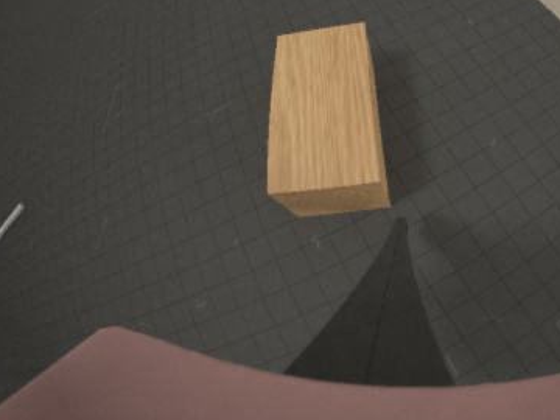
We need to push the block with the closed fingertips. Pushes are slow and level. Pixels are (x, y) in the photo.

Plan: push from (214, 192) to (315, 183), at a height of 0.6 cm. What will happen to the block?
It slides, and turns counterclockwise by about 15° (seen from above).
